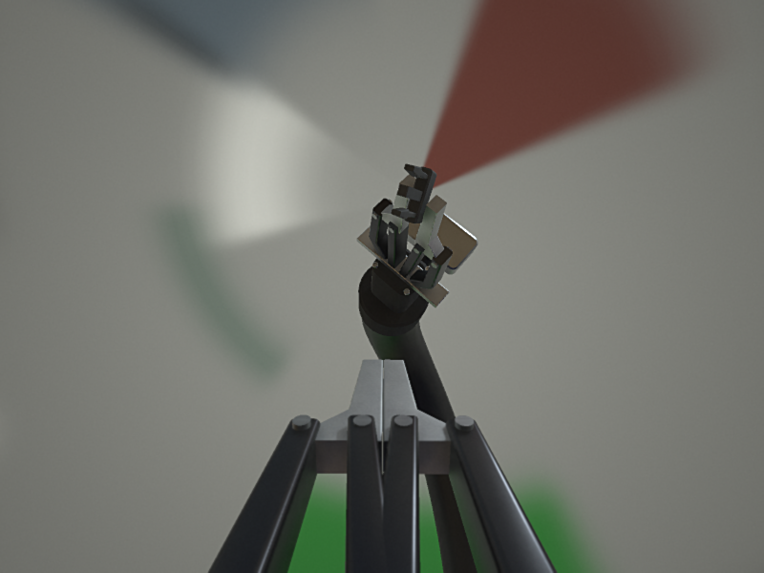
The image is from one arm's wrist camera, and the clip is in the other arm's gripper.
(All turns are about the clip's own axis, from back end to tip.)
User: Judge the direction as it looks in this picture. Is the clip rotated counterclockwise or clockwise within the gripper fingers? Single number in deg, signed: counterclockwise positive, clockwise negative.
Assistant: +20
